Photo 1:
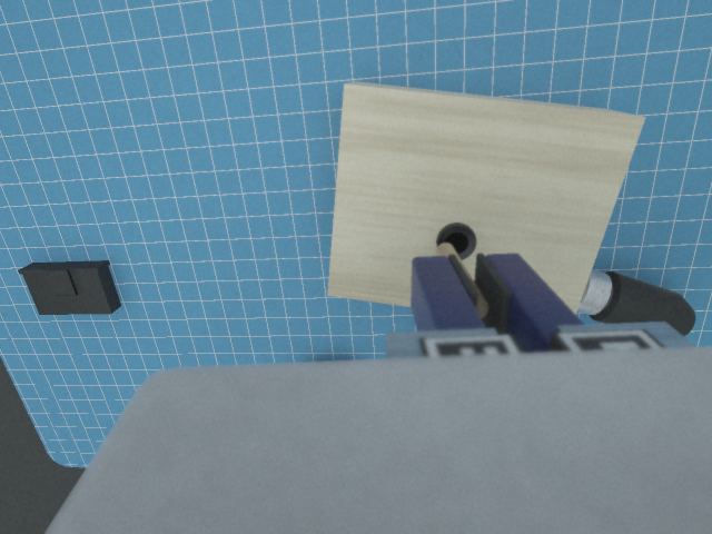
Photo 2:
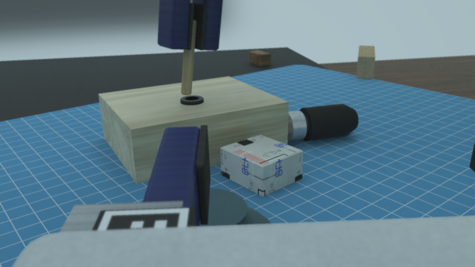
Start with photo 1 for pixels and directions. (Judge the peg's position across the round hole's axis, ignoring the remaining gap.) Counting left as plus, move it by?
-4.5 mm

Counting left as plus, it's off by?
4.5 mm

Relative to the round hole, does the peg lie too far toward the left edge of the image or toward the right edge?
It lies too far toward the left edge.

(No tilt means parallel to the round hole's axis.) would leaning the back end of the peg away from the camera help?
no

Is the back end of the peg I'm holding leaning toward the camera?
No.

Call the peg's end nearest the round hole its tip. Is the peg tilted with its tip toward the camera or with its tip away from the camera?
It's tilted 2° with its tip toward the camera.

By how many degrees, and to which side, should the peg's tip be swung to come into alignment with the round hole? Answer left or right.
7 degrees, right

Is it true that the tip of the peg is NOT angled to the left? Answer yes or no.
no
